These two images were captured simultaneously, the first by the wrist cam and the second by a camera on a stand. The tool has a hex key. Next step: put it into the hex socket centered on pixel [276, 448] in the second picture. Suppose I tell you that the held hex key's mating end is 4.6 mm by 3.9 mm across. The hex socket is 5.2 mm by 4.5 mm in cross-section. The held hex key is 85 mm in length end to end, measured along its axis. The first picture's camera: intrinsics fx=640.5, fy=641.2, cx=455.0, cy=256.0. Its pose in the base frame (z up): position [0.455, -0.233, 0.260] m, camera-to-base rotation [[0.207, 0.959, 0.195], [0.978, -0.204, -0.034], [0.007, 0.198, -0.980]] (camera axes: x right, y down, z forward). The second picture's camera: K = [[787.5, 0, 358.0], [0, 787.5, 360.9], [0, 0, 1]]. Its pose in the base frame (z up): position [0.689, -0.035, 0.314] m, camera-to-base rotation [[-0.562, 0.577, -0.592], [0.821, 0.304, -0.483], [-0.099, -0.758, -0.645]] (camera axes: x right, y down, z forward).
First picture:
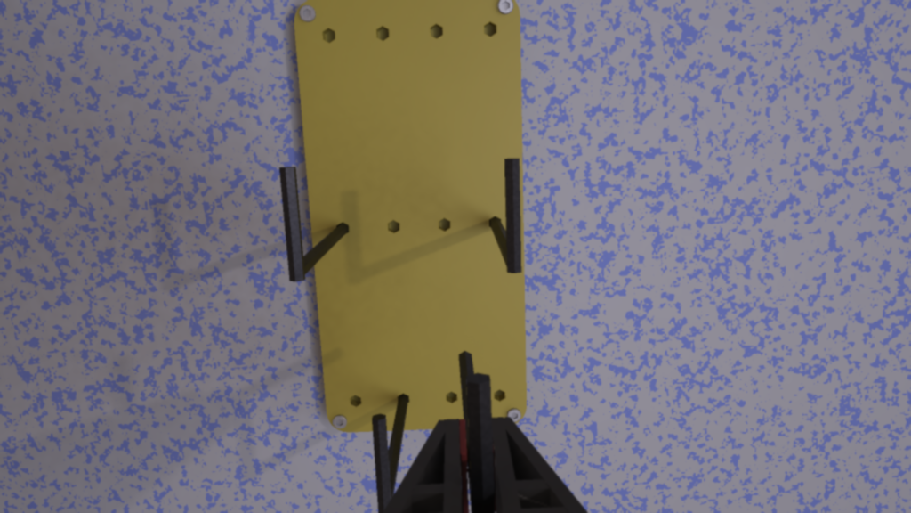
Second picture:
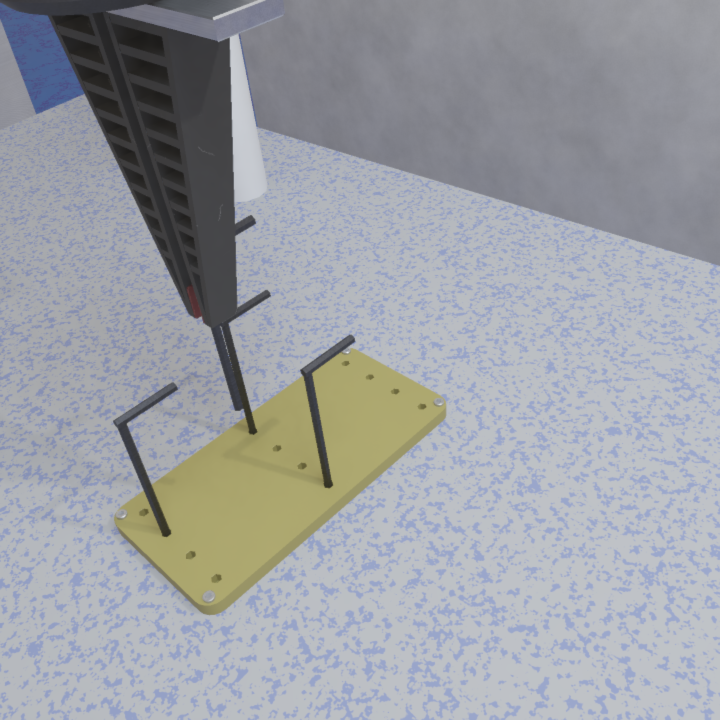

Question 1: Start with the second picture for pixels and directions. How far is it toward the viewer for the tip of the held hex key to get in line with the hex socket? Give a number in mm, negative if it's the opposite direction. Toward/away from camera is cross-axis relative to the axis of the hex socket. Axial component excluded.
-37.6

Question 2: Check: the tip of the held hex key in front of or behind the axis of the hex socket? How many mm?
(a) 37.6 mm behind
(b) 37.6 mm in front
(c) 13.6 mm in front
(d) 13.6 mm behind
b

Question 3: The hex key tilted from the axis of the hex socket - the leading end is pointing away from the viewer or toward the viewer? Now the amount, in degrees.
away, 1.4°

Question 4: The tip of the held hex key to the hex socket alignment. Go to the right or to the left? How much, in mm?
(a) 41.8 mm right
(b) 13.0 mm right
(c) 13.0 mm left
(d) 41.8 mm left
b

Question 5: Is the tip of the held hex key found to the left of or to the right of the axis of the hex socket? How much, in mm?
left, 13.0 mm

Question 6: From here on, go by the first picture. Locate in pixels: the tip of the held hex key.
[465, 357]

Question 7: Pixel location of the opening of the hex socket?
[393, 226]

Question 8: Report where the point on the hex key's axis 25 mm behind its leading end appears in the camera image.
[468, 392]

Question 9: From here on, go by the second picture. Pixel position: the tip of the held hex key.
[238, 408]

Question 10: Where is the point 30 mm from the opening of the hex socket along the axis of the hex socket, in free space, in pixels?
[267, 408]

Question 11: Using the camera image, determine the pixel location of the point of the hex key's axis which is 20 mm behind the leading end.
[229, 375]

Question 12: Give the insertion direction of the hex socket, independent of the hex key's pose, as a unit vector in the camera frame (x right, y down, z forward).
[0.10, 0.76, 0.64]

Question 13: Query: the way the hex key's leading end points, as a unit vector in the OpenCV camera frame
[0.10, 0.74, 0.66]

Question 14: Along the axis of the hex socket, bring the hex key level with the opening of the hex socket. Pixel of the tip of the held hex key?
[265, 506]

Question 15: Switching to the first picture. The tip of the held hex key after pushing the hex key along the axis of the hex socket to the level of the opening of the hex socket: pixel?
[461, 297]

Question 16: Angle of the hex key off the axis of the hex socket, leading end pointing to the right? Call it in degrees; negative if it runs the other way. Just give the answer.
-1.0
